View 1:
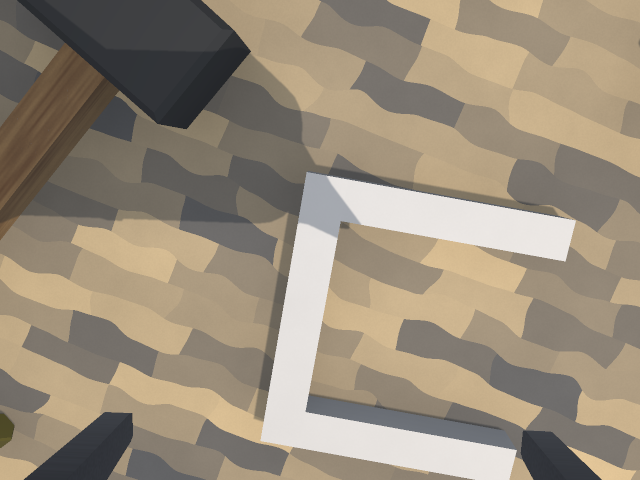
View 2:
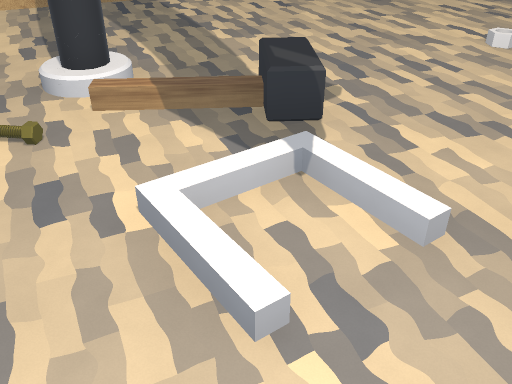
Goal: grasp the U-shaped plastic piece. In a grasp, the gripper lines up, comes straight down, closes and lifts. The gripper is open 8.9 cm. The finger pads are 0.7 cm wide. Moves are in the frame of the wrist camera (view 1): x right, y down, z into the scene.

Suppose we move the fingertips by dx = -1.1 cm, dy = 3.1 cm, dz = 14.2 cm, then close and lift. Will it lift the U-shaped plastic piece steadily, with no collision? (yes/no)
yes

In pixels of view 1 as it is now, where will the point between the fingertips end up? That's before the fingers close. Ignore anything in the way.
(300, 391)

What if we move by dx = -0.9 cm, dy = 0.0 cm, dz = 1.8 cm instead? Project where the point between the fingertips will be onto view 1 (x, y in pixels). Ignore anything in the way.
(292, 408)

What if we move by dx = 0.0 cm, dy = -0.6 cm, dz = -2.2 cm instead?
(326, 444)

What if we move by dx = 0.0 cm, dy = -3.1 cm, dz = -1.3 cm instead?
(326, 302)

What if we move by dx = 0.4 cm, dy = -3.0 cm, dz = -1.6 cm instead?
(348, 310)

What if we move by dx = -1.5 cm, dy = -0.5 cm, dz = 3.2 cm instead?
(273, 375)

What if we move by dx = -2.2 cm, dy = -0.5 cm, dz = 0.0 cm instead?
(227, 411)

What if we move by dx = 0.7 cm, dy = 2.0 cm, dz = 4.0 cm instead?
(347, 448)
